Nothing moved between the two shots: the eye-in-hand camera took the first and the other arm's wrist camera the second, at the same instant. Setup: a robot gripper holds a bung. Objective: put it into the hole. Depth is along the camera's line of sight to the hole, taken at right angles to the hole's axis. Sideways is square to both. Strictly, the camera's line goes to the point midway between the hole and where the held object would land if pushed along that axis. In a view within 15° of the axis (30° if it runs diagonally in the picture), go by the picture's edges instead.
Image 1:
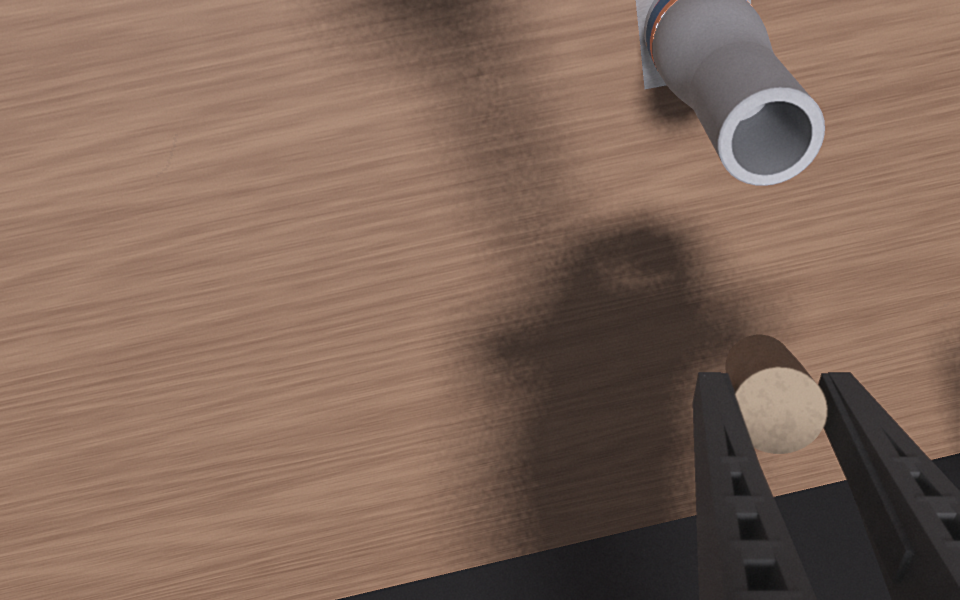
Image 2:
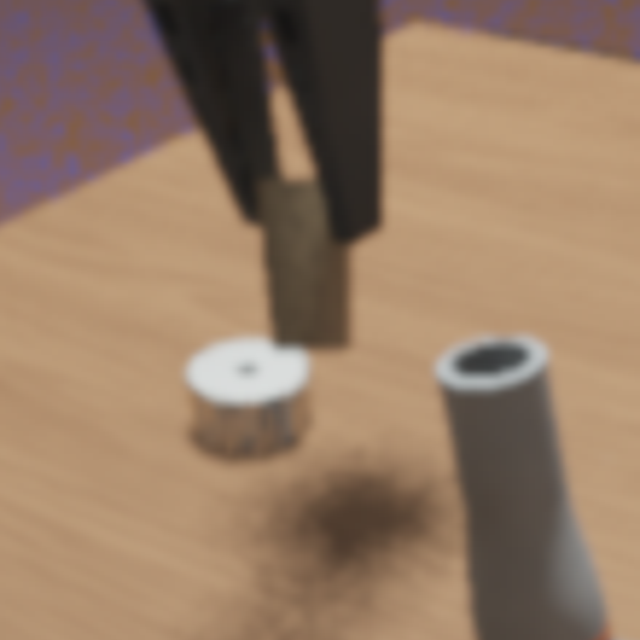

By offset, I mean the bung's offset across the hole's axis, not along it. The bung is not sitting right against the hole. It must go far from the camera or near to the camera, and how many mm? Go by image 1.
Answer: Near to the camera, by 34.7 mm.

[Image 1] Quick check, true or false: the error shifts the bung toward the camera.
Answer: False

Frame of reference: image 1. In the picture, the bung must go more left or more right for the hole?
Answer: More right

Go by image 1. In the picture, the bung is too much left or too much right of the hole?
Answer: Too much left

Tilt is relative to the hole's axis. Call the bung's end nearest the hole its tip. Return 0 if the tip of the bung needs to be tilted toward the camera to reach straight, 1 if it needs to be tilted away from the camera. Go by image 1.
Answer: 0
